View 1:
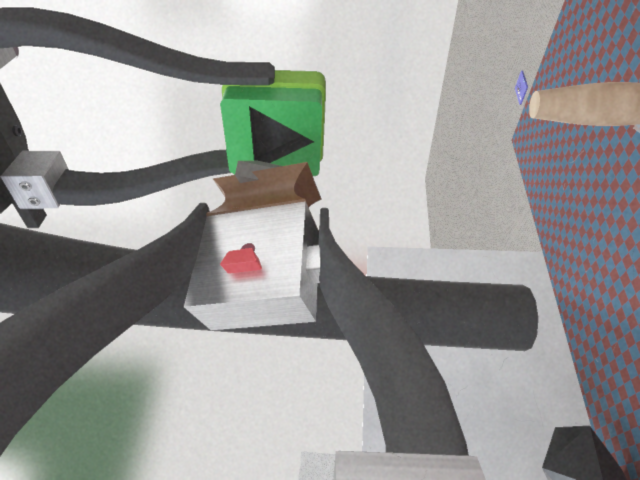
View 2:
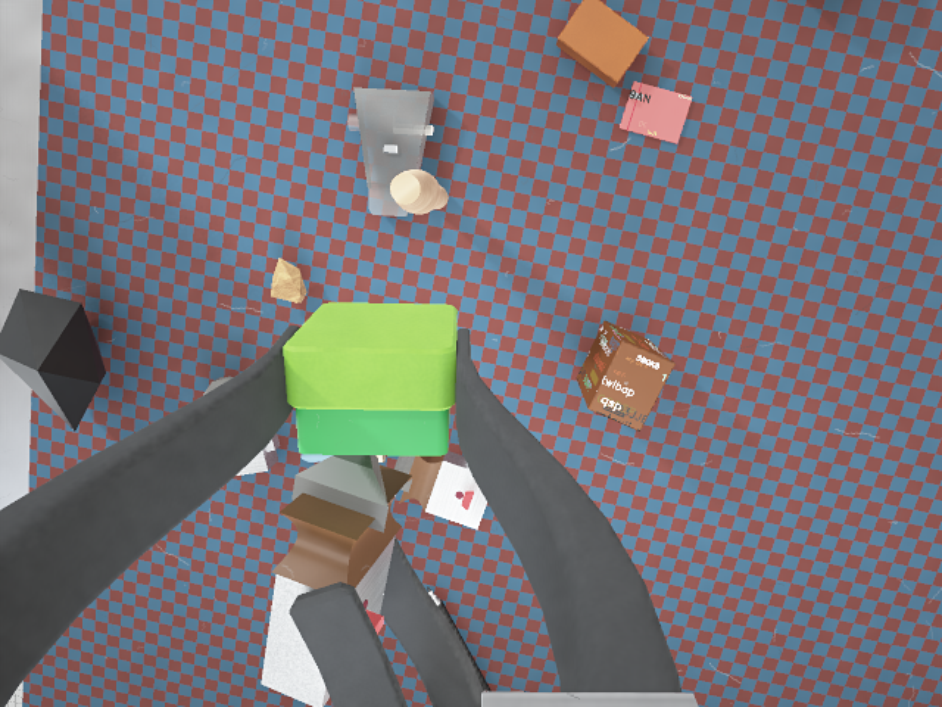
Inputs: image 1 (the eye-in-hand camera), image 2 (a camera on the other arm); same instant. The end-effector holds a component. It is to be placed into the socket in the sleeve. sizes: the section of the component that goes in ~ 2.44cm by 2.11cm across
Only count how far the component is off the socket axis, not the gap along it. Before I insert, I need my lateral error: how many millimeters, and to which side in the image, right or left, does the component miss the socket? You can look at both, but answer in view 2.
6 mm, left
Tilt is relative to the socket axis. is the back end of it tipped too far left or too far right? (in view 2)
left
